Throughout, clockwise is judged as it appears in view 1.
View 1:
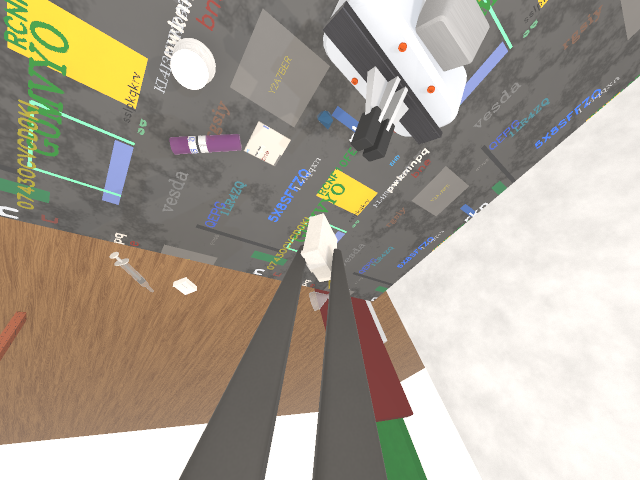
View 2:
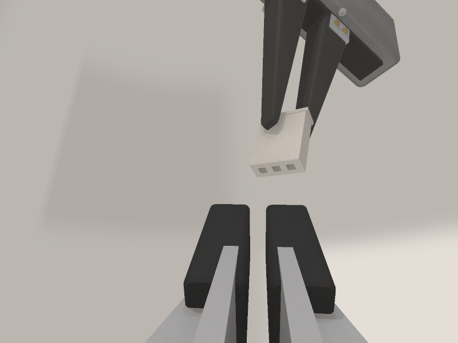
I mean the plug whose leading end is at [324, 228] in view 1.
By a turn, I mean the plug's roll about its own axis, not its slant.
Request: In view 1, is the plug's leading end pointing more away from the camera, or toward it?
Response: Away
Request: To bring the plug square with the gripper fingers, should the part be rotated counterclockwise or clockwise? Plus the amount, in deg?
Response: 28 degrees clockwise
